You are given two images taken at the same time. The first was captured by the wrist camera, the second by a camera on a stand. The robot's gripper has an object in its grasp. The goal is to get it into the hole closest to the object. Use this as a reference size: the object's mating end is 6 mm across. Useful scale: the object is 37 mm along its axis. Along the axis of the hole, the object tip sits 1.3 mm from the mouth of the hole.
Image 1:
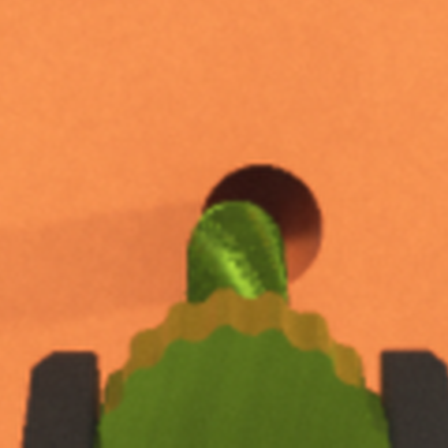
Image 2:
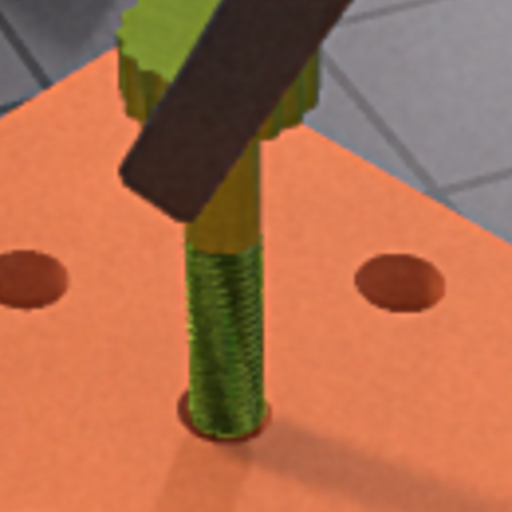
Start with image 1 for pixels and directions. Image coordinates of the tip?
(236, 250)
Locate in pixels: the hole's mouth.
(261, 227)
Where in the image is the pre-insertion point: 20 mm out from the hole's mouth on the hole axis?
(268, 376)
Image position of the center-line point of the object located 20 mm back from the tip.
(238, 363)
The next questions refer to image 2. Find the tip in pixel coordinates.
(227, 414)
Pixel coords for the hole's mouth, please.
(224, 410)
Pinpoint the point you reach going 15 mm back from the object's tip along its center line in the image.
(224, 268)
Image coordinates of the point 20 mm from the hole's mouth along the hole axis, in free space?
(244, 221)
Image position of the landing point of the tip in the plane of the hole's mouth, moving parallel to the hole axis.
(226, 426)
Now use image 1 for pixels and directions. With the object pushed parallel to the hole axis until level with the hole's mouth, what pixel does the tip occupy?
(235, 241)
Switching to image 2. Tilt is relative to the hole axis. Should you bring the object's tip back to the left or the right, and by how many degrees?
The left, 6°
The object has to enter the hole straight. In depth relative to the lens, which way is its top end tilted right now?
Away from the lens
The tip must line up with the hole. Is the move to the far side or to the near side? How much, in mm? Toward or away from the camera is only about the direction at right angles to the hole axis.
2 mm to the far side
